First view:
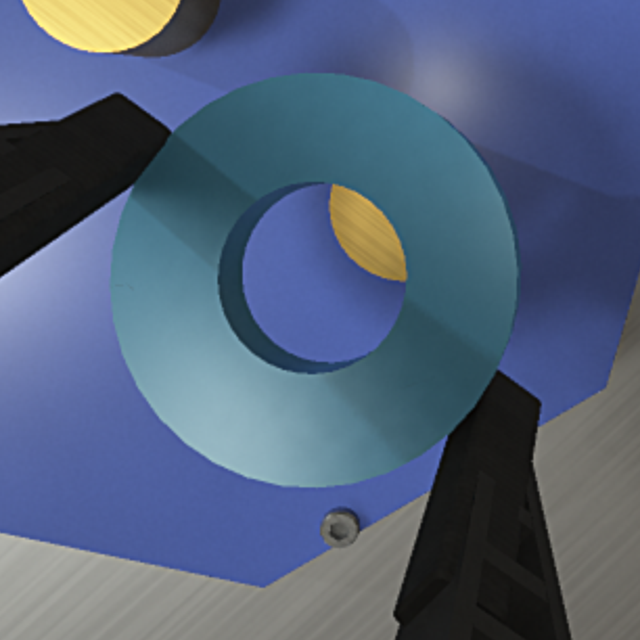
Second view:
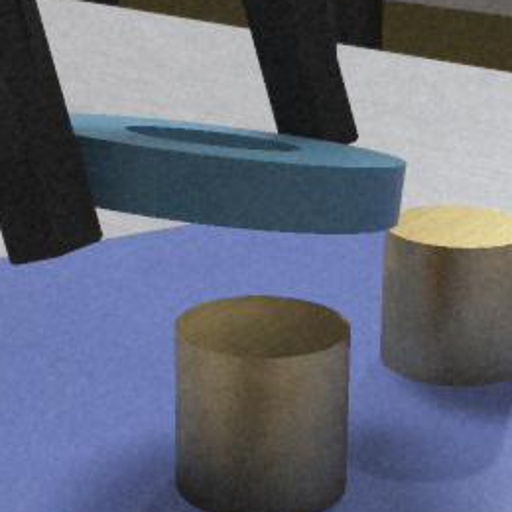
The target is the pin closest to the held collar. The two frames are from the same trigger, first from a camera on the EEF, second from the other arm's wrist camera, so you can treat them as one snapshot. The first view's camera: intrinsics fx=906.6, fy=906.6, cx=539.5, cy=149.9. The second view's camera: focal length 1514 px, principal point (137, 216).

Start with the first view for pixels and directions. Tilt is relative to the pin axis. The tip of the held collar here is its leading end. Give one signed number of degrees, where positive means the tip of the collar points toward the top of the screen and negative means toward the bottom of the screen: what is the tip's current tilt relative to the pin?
-7.3
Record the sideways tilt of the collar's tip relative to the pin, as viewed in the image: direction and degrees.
Right, 8.9°
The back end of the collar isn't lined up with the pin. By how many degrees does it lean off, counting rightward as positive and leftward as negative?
-8.9°
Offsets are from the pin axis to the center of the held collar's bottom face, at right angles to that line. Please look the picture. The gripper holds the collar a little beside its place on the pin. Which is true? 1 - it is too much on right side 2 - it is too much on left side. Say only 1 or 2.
2
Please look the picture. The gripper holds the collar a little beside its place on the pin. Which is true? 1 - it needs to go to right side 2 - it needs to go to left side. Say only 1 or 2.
1
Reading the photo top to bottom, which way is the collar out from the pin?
Toward the bottom
